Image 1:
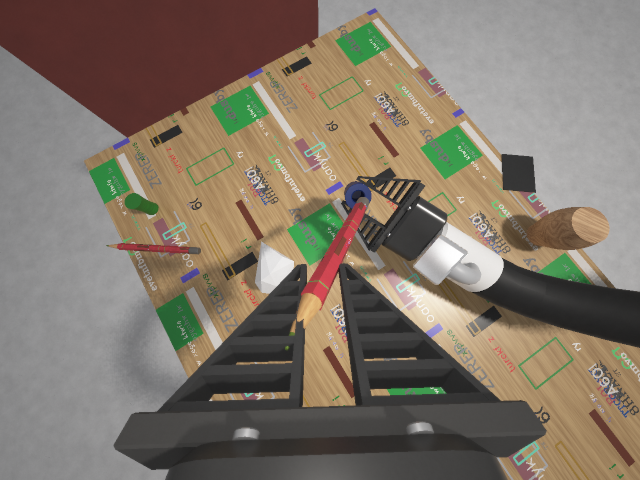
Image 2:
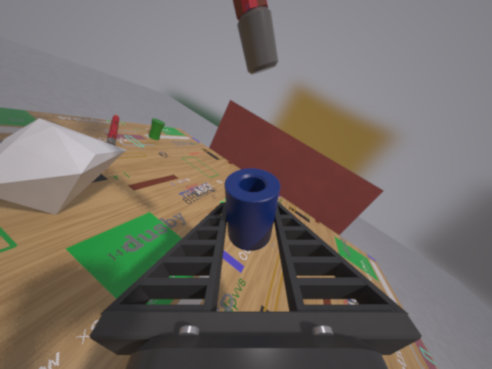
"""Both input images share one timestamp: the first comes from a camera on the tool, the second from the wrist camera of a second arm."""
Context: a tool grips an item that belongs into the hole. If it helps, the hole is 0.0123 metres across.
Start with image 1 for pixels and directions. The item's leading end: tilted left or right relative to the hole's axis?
Right
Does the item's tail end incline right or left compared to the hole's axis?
Left
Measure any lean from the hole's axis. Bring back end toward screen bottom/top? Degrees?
Toward screen top, 11°
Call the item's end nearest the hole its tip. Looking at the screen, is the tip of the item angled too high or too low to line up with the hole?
Too high
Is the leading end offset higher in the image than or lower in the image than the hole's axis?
Higher
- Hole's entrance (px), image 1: (358, 197)
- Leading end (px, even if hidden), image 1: (363, 202)
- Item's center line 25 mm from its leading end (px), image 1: (357, 213)
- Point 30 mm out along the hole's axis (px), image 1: (361, 201)
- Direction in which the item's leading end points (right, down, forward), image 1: [0.34, -0.47, 0.81]
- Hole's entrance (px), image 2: (252, 182)
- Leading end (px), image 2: (263, 70)
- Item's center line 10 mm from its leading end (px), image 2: (255, 29)
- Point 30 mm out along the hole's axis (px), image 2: (256, 116)
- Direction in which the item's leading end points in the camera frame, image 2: [0.27, 0.84, 0.47]
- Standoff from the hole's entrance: 43.6 mm
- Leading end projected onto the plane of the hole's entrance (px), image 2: (255, 181)
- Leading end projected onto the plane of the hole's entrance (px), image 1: (358, 195)
